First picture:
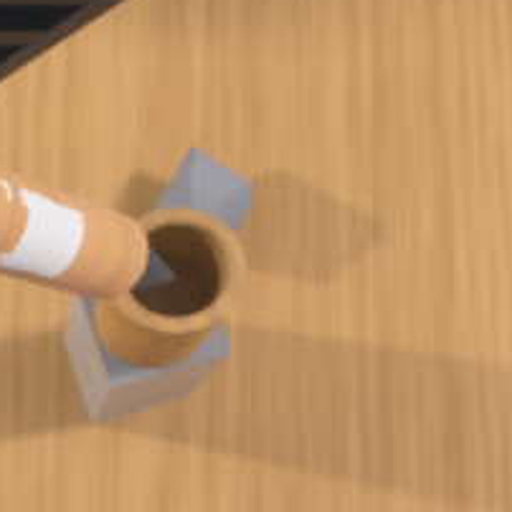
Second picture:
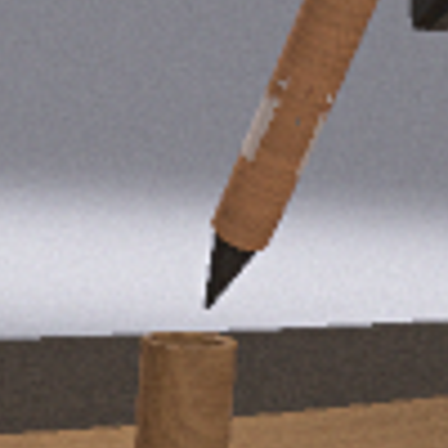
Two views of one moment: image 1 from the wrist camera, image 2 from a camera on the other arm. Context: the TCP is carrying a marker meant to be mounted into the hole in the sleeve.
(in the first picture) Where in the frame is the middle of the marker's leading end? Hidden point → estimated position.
[170, 277]
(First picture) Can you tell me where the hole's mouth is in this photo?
[175, 269]
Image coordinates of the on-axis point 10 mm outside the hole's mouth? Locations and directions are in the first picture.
[181, 258]
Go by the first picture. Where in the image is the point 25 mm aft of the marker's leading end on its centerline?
[112, 258]
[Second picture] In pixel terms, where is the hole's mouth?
[188, 339]
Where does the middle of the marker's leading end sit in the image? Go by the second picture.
[206, 307]
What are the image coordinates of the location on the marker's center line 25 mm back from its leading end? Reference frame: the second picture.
[236, 240]
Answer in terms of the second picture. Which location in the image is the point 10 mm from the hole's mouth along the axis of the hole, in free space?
[190, 306]
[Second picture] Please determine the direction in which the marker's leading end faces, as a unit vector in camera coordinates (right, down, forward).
[-0.29, 0.81, 0.52]
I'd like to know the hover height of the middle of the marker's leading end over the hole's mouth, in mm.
9.8 mm
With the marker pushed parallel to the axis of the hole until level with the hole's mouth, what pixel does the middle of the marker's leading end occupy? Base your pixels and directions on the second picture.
[204, 340]
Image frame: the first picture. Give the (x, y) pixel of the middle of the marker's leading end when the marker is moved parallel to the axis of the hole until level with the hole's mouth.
[164, 287]
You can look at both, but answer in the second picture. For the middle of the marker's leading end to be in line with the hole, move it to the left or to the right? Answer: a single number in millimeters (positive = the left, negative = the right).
4.6
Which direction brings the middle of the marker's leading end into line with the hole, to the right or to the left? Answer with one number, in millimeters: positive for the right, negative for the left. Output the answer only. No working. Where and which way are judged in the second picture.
-4.6
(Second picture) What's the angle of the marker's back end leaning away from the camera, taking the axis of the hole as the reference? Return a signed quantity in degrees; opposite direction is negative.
-26.9
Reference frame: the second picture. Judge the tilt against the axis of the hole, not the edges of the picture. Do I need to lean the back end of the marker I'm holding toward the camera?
No.
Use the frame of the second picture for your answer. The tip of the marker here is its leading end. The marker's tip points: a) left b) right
a
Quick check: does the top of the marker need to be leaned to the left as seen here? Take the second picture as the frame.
Yes.
